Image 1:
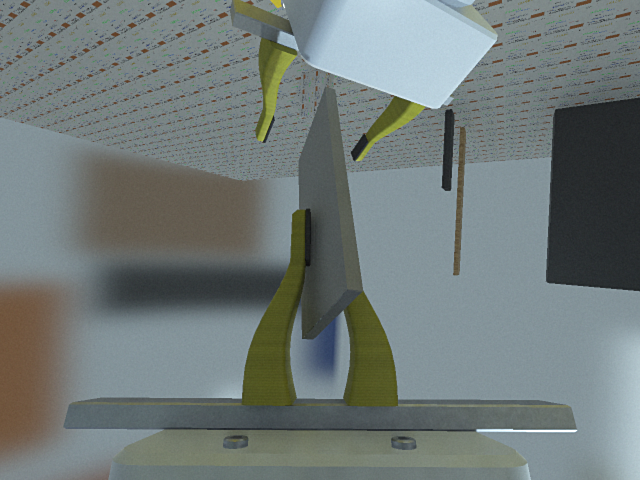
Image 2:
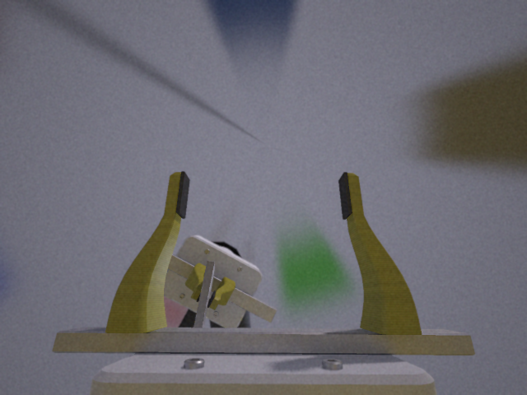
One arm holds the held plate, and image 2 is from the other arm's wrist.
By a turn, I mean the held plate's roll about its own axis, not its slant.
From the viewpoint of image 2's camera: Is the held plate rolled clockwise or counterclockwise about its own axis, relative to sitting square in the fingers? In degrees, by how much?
18.5° counterclockwise
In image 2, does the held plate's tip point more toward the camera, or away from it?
Toward
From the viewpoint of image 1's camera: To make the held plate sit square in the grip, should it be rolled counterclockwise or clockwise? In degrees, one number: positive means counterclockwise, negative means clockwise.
18.5
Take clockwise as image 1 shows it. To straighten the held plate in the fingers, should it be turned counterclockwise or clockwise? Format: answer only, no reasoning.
Counterclockwise
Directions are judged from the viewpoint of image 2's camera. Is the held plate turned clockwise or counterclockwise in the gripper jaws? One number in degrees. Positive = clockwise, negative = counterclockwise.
-18.5
